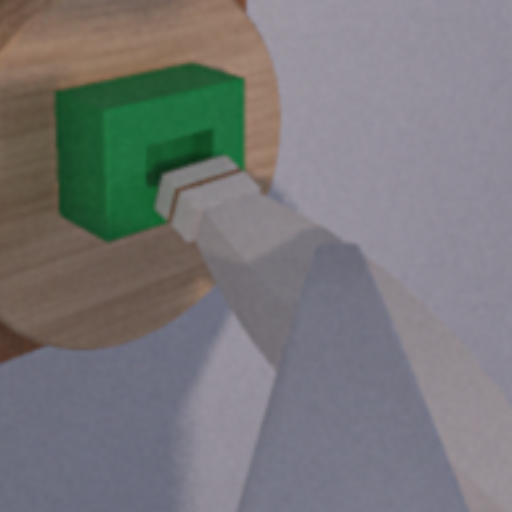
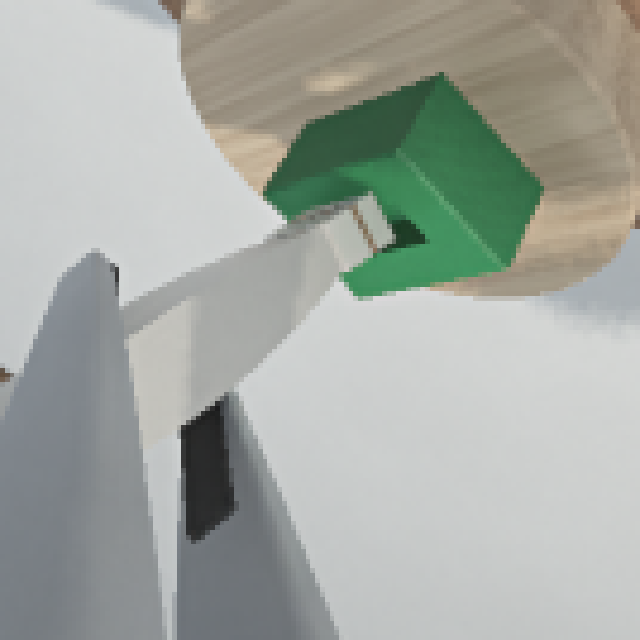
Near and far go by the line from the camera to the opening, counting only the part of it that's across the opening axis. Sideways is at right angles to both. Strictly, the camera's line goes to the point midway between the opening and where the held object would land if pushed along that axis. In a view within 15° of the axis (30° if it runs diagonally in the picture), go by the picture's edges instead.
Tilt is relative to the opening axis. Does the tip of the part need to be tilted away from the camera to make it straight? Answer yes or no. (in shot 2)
no

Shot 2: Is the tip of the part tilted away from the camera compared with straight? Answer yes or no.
yes

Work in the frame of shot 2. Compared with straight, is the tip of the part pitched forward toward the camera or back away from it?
The tip is pitched back away from the camera.

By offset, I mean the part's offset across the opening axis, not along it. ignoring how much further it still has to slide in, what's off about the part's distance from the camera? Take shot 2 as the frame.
it's too close

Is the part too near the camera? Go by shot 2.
Yes

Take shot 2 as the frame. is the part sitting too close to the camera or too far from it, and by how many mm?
too close to the camera, 1.1 mm

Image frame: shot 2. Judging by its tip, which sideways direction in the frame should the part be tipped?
Left

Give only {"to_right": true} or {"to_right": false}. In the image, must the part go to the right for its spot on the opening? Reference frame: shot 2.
{"to_right": true}
